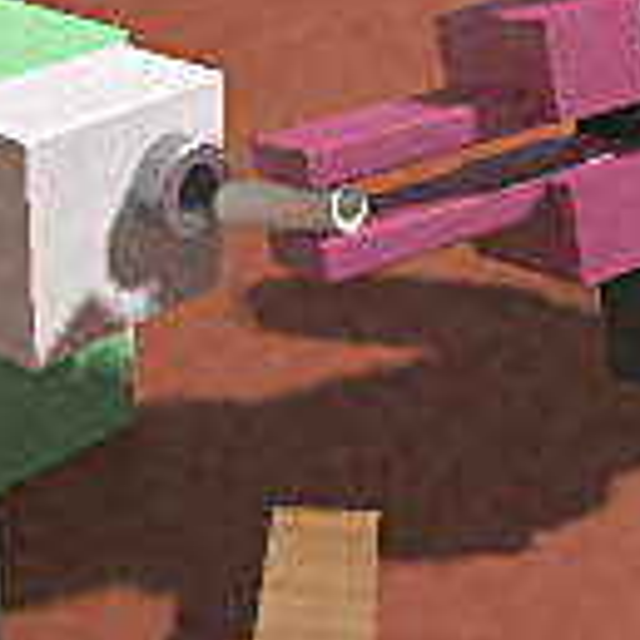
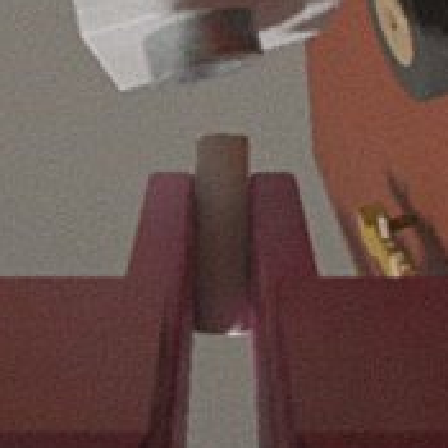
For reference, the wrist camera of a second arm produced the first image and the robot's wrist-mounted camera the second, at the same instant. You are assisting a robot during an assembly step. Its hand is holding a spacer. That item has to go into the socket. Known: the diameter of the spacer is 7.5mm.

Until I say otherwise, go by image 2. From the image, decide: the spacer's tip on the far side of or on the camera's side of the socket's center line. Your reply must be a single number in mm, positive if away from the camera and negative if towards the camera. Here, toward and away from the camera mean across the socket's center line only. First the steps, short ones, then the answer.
Image 2: tip at (222, 136), socket at (209, 72)
Image 1: tip at (232, 204), socket at (197, 190)
Let g be the gap along the axis, d the offset away from image 2's camera, and s the offset to the right in image 2
s ≈ -0.6 mm
In image 2 it looks 8.9 mm out along the axis: 0.98 g + 0.17 d = 8.9
In image 1 it looks 5.8 mm out along the axis: 0.78 g - 0.54 d + 0.33 s = 5.8
Solving: g = 8.8 mm, d = 1.6 mm
Final answer: +1.6

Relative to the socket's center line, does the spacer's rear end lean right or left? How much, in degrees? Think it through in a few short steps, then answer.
Tip at (222, 136)
20 mm back along its center line: (222, 296)
If it were straight, that would be at (264, 290)
The difference has a component of 42.1 px left
At about 7.68 px/mm, that's 42.1 / 7.68 = 5.5 mm
Its rear end leans asin(5.5 / 20) = 16° that way, so its tip points right
Final answer: left, 16°

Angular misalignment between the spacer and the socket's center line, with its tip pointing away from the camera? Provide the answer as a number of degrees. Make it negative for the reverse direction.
0
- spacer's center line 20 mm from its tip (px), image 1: (328, 206)
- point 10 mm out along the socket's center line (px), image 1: (244, 207)
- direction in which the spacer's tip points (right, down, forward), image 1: [-0.69, 0.01, 0.72]
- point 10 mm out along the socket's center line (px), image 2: (228, 142)
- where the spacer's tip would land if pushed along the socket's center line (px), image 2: (205, 75)
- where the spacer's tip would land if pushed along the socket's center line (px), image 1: (191, 190)

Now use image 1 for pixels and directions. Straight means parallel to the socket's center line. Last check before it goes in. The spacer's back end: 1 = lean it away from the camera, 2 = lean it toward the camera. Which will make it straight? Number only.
1

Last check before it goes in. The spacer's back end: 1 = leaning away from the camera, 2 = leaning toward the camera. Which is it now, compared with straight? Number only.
2
